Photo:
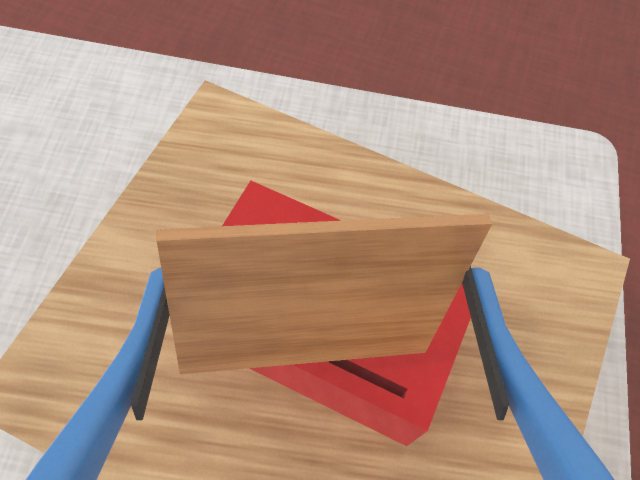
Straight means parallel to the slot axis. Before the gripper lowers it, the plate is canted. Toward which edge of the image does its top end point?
Right
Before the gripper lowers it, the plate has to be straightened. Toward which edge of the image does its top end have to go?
Left
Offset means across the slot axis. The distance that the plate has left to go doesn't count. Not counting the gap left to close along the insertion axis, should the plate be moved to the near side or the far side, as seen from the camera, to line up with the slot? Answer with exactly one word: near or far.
far
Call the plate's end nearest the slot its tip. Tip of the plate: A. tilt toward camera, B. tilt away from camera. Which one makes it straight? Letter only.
B
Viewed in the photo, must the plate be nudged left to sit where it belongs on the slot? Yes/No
Yes
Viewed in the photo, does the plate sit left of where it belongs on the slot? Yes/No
No
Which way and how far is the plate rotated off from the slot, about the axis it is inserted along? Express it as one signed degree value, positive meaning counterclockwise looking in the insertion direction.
+33°
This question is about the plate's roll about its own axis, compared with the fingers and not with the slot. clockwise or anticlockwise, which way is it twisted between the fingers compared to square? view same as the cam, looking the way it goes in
anticlockwise
